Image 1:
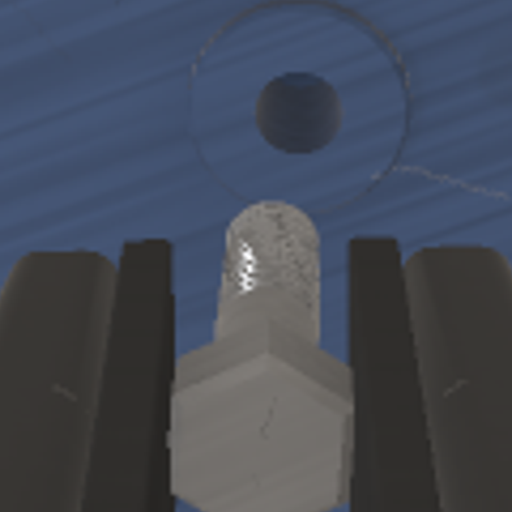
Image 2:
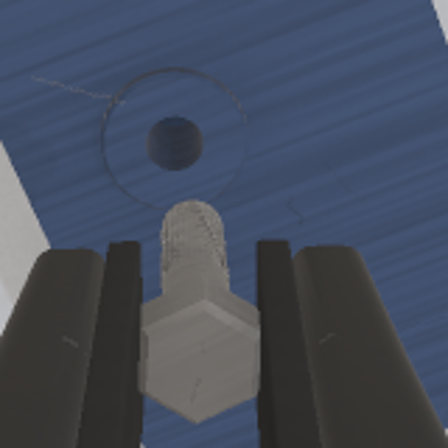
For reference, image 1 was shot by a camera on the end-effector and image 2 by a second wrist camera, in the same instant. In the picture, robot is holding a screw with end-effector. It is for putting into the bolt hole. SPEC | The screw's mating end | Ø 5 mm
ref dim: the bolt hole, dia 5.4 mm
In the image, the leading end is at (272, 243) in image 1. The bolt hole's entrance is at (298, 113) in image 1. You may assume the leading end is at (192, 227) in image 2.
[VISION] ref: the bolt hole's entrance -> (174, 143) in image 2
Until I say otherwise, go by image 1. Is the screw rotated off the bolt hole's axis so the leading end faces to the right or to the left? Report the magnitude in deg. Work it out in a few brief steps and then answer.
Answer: Leading end at (272, 243)
20 mm back along its center line: (260, 452)
If it were straight, that would be at (260, 452)
The difference has a component of 0.0 px to the right
At about 23.72 px/mm, that's 0.0 / 23.72 = 0.0 mm
Its back end leans asin(0.0 / 20) = 0° that way
So: 0°
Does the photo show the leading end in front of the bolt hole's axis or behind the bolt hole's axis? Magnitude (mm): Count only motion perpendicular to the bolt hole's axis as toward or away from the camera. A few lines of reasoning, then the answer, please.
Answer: Image 1: leading end at (272, 243), bolt hole at (298, 113)
Image 2: leading end at (192, 227), bolt hole at (174, 143)
Let g be the gap along the axis, d the offset away from image 1's camera, and s the offset to the right in image 1
s ≈ -1.1 mm
In image 1 it looks 6.8 mm out along the axis: 0.37 g + 0.93 d + 0.01 s = 6.8
In image 2 it looks 6.6 mm out along the axis: 0.37 g - 0.93 d - 0.06 s = 6.6
Solving: g = 18.0 mm, d = 0.1 mm
So: behind, 0.1 mm
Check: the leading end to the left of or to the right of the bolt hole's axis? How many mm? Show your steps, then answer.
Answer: Leading end at (272, 243), bolt hole at (298, 113)
Gap along the axis ≈ 18.0 mm
Pushed straight in, it lands at (280, 114)
Its miss has a component of 18.6 px to the left
Scale that way ≈ 16.19 px/mm
Offset = 18.6 / 16.19 = 1.1 mm
So: left, 1.1 mm
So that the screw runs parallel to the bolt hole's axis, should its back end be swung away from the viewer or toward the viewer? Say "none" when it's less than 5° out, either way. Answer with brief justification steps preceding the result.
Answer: If it were straight, the screw would be seen about 26° from end-on
It's seen about 26° from end-on
Its back end leans 26 - 26 = 0°
So: none
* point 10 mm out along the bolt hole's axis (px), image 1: (296, 179)
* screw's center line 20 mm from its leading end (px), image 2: (200, 364)
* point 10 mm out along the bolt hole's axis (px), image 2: (176, 187)
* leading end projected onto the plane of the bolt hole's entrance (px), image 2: (186, 143)
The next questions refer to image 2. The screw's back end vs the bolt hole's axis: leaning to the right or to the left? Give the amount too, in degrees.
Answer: 0°
